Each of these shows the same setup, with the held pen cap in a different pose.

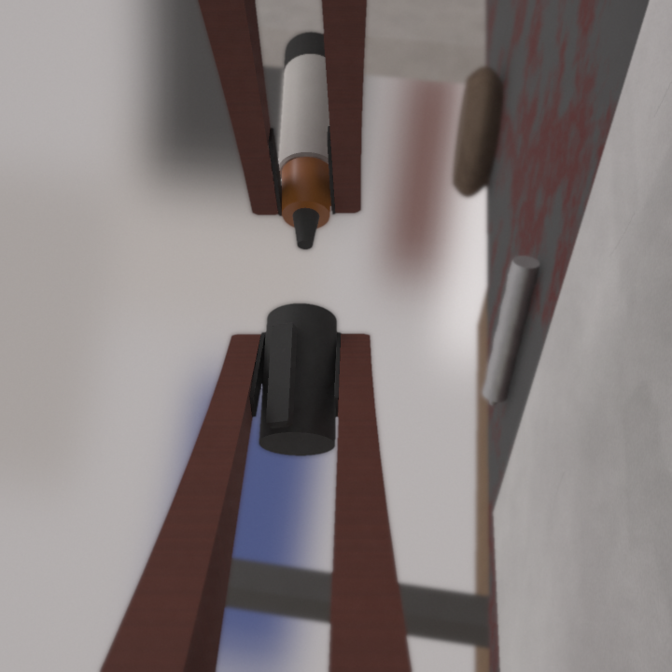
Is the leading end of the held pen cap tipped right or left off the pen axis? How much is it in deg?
0 degrees

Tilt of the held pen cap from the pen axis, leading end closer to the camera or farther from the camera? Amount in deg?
0 degrees
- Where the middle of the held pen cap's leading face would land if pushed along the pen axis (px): (304, 245)

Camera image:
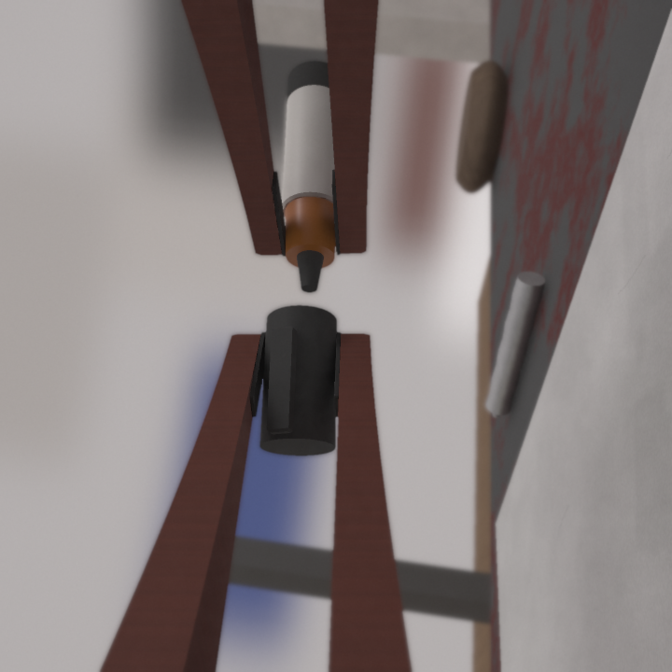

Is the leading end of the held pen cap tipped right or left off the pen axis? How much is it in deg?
0 degrees

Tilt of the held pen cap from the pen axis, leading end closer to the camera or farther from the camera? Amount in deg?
2 degrees closer
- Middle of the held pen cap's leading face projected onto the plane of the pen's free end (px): (303, 282)

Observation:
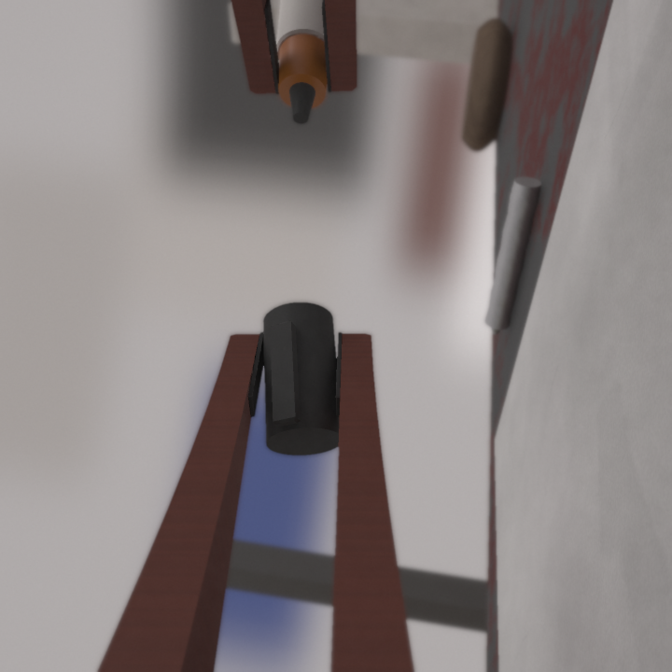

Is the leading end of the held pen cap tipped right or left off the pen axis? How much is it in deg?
5 degrees left

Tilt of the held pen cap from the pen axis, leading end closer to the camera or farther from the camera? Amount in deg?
3 degrees farther
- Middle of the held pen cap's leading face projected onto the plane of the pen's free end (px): (308, 150)

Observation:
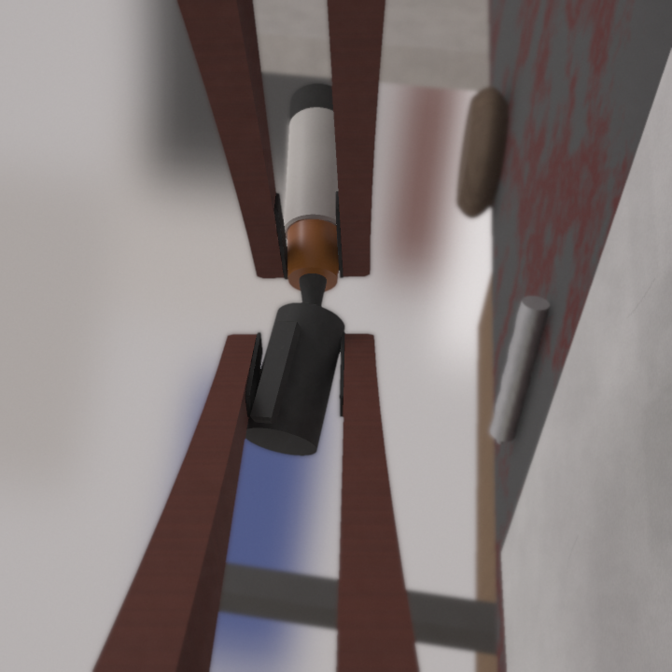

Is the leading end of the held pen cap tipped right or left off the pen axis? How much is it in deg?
11 degrees right

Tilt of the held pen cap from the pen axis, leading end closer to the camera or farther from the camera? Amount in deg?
1 degree closer
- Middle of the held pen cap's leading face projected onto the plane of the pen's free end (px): (311, 309)

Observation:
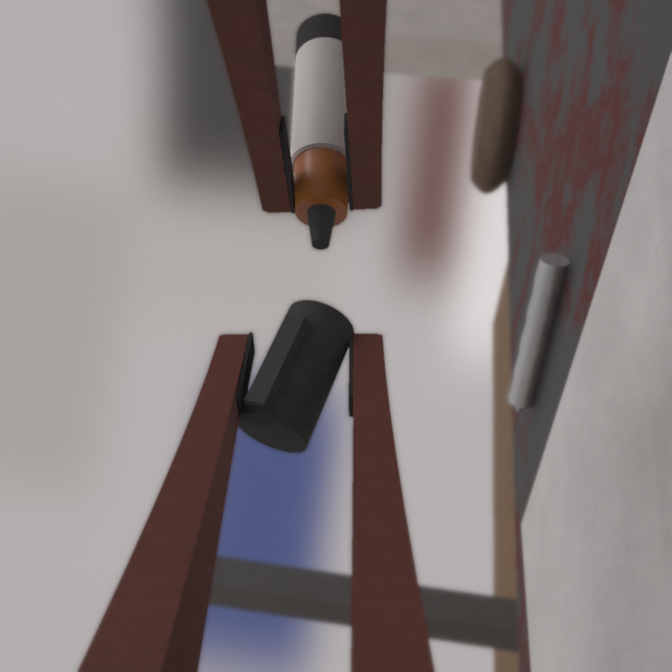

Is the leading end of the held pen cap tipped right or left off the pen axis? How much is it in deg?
20 degrees right

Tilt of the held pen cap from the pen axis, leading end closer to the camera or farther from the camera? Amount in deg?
4 degrees farther
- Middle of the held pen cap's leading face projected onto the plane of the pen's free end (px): (322, 275)
